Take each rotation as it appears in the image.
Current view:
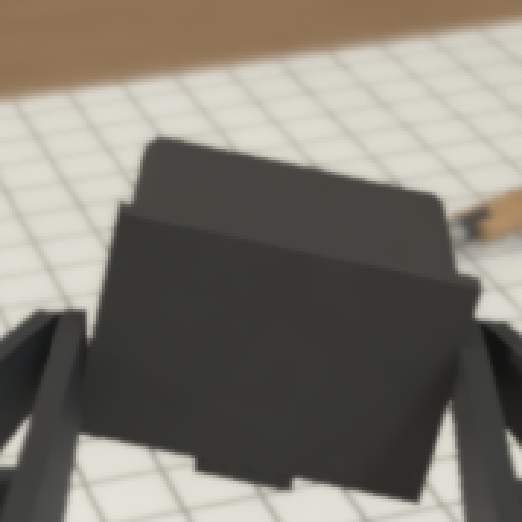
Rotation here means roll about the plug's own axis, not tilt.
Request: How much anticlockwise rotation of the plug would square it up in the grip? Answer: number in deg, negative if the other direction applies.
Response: 11

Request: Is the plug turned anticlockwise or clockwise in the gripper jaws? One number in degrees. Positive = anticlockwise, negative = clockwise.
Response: -11

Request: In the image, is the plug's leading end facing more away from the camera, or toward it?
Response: away
